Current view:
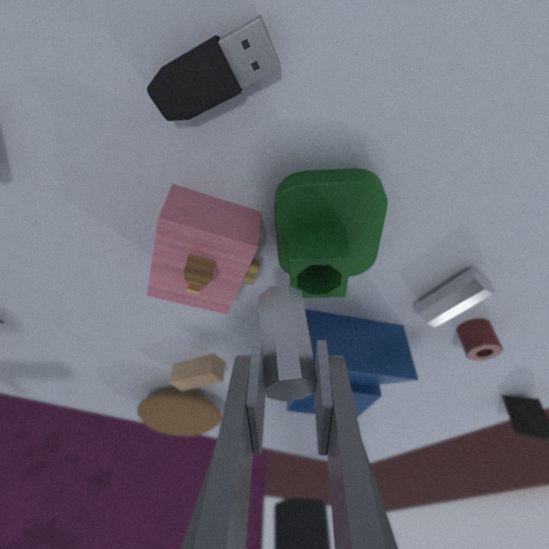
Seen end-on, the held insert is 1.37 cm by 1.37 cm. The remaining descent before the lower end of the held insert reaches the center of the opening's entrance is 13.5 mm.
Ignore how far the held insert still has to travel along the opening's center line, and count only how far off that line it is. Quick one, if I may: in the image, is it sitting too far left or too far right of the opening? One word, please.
left
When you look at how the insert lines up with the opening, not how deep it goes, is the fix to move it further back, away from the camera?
Yes
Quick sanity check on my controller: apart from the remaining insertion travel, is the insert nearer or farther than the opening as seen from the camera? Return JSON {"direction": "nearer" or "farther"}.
{"direction": "nearer"}
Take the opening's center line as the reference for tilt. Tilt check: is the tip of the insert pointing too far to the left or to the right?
left
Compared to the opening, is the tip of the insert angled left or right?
Left.
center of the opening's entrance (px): (319, 280)
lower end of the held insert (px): (280, 299)
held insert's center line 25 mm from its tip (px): (289, 372)
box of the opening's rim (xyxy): [297, 264, 341, 294]
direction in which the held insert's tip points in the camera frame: [-0.09, -0.75, 0.66]
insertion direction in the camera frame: [0.03, -0.73, 0.68]
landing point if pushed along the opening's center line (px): (281, 268)
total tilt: 7°
